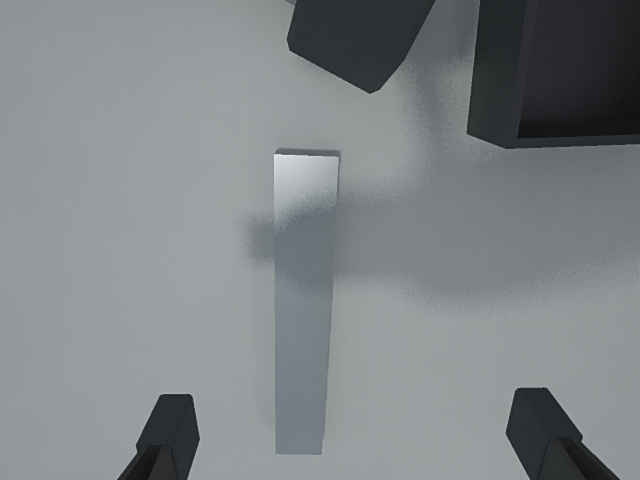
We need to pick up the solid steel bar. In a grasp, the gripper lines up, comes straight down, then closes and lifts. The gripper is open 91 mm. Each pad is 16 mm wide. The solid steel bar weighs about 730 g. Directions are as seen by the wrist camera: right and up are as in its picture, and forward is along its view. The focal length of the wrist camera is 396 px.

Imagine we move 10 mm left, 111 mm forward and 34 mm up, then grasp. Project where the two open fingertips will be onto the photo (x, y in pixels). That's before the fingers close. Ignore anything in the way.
(239, 270) and (398, 268)

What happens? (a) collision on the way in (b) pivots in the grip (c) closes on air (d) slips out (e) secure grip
b
